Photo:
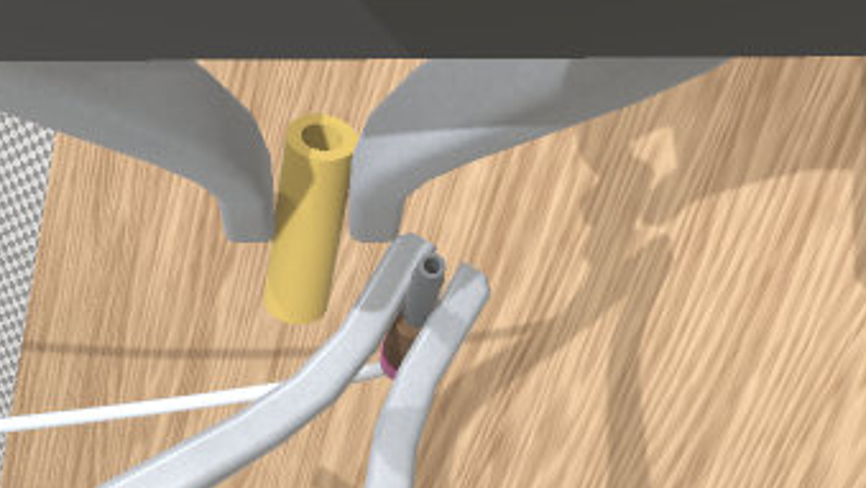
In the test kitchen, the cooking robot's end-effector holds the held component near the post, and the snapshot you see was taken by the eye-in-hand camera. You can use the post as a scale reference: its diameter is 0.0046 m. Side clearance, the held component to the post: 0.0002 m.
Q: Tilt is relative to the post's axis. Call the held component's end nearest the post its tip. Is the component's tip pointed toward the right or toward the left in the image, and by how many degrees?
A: Toward the left, 7°
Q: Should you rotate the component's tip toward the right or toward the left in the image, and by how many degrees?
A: Toward the right, 7°
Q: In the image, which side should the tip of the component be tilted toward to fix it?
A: Right
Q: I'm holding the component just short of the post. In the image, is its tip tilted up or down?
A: Down
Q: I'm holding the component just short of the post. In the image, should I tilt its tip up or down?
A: Up
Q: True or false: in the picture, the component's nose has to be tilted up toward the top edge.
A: True
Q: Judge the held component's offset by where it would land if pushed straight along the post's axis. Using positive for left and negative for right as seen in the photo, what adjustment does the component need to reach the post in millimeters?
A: -18.3 mm
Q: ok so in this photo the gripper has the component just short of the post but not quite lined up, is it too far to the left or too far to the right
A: too far to the left
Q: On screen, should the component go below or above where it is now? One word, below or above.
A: above
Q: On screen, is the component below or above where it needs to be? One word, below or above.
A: below
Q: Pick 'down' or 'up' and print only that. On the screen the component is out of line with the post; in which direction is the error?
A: down
